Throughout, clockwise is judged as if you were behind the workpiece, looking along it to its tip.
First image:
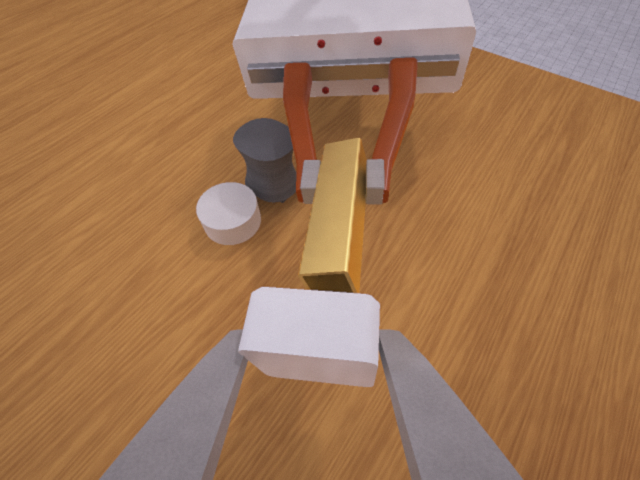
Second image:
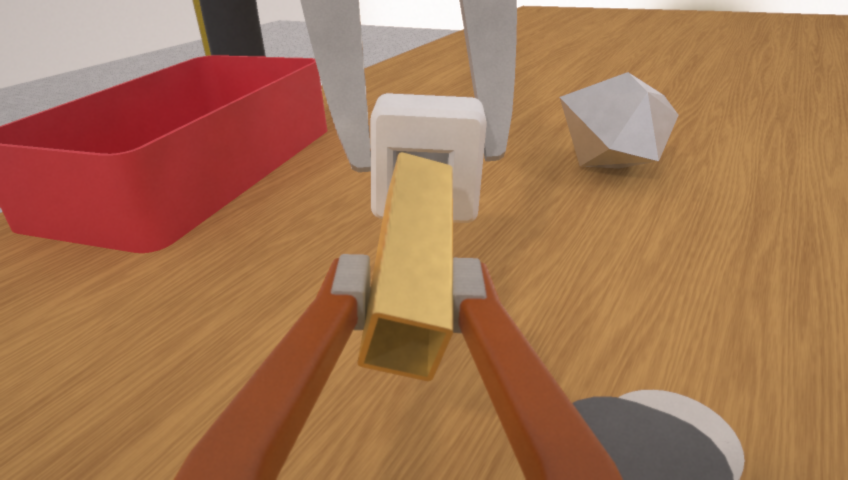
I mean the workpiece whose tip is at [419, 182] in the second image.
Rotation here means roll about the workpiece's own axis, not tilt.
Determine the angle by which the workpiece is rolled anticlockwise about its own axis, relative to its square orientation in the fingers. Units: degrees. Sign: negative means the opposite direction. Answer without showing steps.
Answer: -13
